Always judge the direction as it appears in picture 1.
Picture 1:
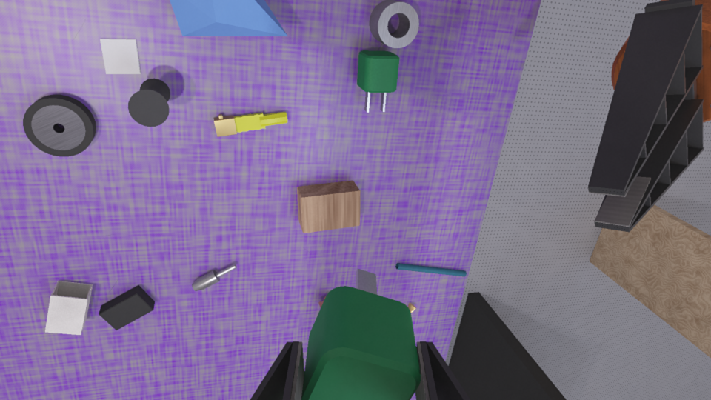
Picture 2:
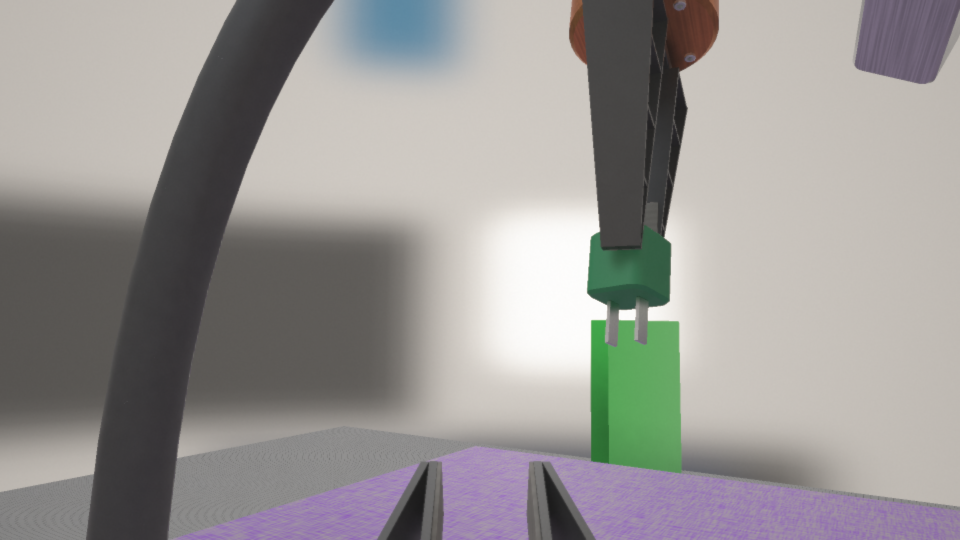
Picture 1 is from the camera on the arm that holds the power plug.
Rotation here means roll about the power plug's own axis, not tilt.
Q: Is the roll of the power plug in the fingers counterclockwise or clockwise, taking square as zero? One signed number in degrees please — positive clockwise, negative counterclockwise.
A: 20.7
